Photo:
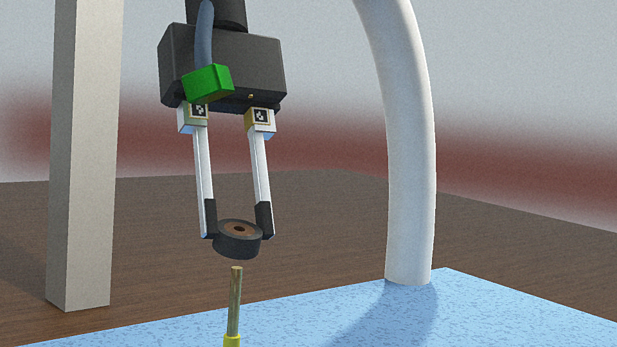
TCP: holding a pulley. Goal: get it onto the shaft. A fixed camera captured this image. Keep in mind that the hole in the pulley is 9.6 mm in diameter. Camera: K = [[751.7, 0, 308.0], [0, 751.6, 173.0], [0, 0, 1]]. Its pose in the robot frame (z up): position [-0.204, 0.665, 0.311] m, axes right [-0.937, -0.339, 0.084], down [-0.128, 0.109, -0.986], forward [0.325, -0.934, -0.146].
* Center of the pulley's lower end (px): (235, 249)
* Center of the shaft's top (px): (236, 267)
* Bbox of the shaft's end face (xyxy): [231, 265, 242, 269]
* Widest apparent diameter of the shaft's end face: 11 px
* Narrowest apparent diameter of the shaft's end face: 3 px
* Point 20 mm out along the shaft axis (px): (238, 243)
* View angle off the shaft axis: 74.1 deg
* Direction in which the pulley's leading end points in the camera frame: [-0.22, 0.92, 0.32]
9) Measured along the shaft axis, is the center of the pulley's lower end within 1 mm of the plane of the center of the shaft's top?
No
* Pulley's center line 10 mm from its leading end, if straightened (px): (236, 237)
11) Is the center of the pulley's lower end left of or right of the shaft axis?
Left
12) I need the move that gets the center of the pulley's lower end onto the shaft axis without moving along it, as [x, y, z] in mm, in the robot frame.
[-1.9, -1.9, 0.0]
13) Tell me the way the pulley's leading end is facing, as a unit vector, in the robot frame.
[0.20, -0.13, -0.97]
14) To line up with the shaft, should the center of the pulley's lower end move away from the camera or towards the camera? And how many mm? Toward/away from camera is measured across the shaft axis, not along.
Can't tell exactly from this view: somewhere between 8.0 mm towards and 5.0 mm away. I'd look again from closer, or from another side.
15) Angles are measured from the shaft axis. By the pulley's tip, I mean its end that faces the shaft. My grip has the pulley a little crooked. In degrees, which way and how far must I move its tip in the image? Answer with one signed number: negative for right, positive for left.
-7.3°
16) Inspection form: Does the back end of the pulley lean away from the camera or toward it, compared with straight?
The back end leans 11.3° toward the camera.
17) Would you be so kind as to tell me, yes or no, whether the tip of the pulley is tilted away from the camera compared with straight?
Yes
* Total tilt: 13.4 deg
